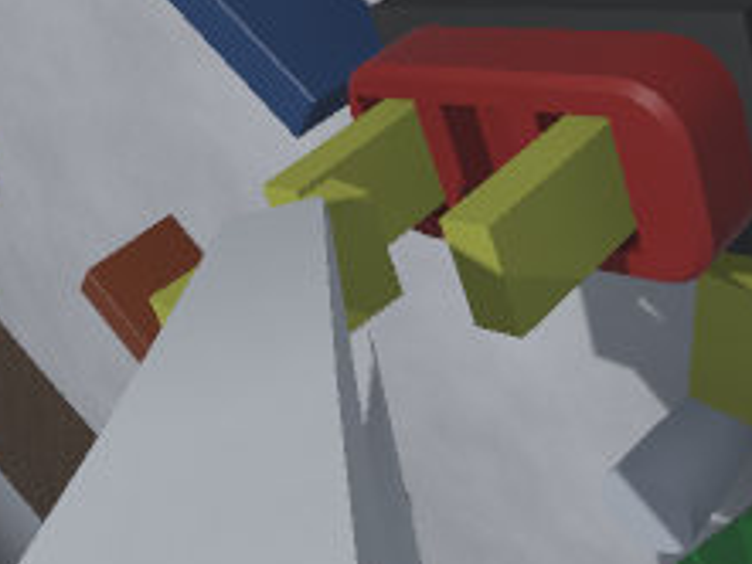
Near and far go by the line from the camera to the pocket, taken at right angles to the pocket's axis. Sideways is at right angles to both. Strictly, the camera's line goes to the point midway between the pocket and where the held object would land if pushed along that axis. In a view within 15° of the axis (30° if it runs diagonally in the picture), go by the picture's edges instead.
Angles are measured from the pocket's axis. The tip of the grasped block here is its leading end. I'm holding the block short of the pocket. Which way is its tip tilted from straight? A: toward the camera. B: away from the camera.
A

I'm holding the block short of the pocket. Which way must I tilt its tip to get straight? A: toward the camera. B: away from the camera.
B

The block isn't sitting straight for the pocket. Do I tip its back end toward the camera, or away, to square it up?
Toward

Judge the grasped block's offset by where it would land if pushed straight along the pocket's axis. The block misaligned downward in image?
No
